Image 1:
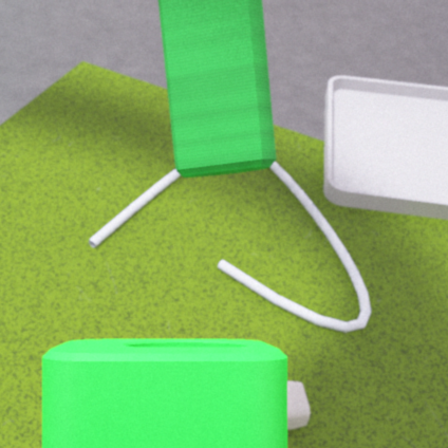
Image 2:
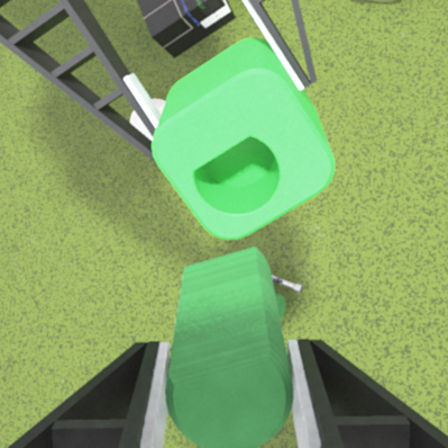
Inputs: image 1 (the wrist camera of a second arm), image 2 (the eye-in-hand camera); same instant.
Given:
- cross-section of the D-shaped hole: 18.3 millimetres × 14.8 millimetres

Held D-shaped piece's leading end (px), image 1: (226, 172)
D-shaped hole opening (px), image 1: (186, 344)
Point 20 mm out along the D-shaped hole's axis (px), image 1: (186, 209)
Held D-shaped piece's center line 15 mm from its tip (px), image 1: (217, 76)
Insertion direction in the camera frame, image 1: [0.00, 1.00, -0.02]
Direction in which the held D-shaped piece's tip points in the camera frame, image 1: [0.11, 0.99, 0.10]
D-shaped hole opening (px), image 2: (236, 175)
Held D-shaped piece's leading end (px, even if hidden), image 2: (226, 278)
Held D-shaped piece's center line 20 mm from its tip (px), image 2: (227, 323)
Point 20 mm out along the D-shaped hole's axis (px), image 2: (236, 214)
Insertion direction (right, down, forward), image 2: [0.04, -0.32, 0.95]
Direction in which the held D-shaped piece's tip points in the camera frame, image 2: [0.02, -0.17, 0.99]
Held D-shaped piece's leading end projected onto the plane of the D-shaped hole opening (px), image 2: (228, 216)
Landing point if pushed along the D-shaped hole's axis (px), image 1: (226, 341)
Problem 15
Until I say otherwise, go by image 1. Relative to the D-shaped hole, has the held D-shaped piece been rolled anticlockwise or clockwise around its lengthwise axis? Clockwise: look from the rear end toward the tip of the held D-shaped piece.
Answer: Clockwise
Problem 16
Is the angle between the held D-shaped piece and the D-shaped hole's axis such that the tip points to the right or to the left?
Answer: Right
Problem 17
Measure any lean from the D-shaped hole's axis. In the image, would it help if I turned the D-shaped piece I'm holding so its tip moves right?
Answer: No
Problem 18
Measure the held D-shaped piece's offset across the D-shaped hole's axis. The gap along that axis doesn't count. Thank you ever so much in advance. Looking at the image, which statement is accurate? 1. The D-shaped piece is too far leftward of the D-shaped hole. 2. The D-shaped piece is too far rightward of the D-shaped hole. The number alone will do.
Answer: 2
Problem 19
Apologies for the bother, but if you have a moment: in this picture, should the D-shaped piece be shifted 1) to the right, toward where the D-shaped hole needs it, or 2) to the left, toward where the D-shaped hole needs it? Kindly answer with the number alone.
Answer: 2
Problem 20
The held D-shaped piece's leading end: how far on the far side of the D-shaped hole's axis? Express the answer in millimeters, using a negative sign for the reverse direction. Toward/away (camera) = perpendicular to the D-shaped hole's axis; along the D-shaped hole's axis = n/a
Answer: 7.4
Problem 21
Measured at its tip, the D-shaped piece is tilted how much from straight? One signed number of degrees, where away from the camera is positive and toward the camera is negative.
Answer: +8°
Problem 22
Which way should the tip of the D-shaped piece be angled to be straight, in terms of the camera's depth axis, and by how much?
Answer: Toward the camera, 8°
